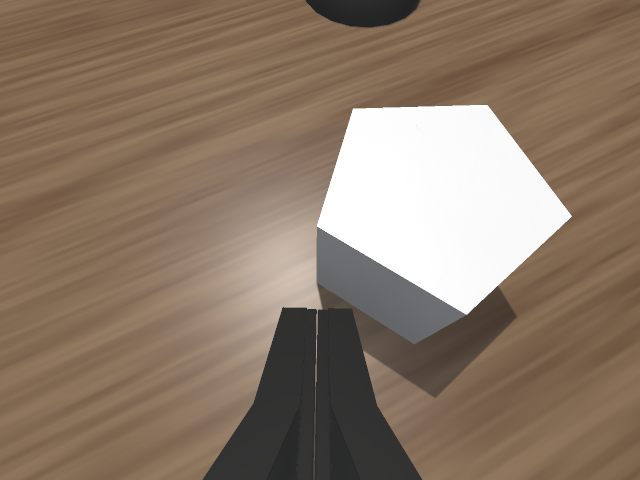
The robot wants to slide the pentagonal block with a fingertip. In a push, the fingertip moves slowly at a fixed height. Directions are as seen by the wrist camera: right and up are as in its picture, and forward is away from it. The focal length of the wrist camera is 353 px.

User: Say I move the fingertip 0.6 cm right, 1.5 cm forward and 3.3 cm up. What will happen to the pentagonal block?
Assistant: It slides, and turns clockwise by about 30° (seen from above).
